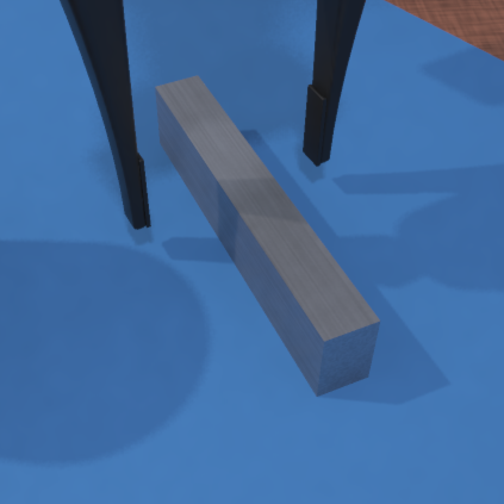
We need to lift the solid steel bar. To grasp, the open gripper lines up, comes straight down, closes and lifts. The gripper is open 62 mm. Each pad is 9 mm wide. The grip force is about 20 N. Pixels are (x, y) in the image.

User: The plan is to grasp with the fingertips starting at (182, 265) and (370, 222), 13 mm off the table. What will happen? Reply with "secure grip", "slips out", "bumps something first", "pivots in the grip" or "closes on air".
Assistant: secure grip
